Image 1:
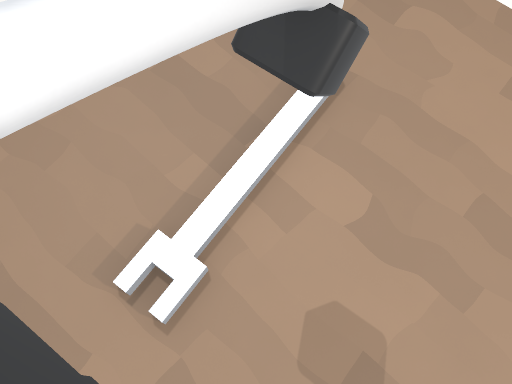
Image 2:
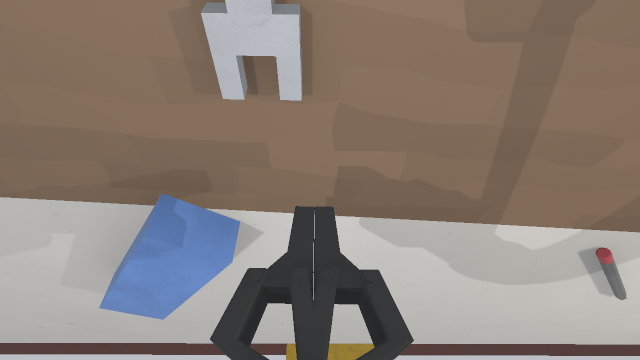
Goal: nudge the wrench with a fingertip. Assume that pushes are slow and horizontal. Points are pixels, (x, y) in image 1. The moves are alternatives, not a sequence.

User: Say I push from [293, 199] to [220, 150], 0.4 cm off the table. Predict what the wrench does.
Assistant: It slides, and turns counterclockwise by about 20° (seen from above).

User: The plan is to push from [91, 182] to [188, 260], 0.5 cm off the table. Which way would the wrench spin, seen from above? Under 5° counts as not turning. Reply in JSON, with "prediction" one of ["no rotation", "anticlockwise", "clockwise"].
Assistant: {"prediction": "anticlockwise"}

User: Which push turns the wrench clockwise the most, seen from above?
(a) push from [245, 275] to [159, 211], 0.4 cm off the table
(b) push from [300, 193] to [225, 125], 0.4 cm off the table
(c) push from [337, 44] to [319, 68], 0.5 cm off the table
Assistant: (a)

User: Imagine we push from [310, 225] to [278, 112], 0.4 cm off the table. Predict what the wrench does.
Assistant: It slides, and turns counterclockwise by about 15° (seen from above).

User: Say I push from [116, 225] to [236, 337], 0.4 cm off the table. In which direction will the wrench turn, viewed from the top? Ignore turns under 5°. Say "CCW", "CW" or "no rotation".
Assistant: CCW

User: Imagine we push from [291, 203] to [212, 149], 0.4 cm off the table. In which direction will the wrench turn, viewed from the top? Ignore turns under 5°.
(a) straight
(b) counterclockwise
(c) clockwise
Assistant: b
